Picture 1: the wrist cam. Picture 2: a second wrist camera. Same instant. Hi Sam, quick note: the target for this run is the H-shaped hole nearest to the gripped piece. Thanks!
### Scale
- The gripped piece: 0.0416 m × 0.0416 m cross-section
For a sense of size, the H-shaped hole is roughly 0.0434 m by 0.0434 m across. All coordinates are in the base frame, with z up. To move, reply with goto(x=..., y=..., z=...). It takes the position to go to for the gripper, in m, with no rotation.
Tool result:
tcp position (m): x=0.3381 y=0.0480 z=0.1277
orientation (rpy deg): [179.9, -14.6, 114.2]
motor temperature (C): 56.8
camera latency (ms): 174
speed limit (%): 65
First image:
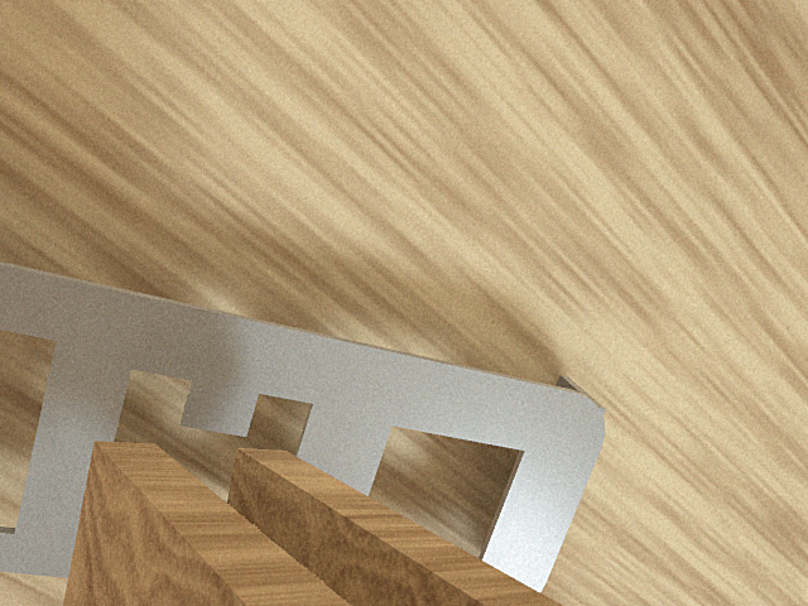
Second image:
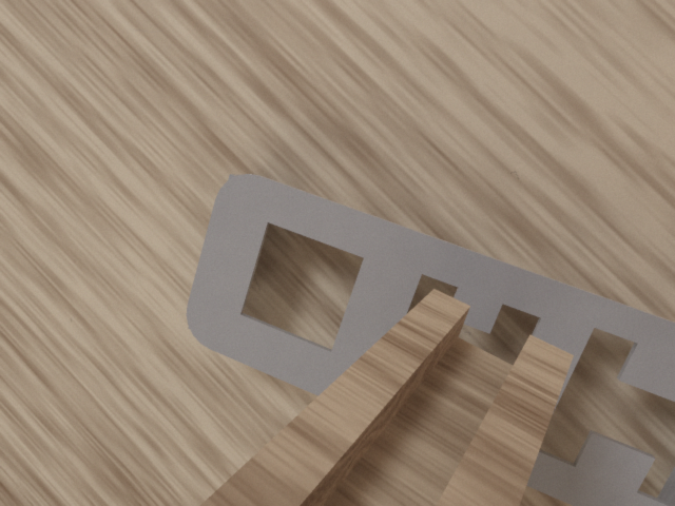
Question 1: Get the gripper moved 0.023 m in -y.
goto(x=0.3381, y=0.0250, z=0.1277)
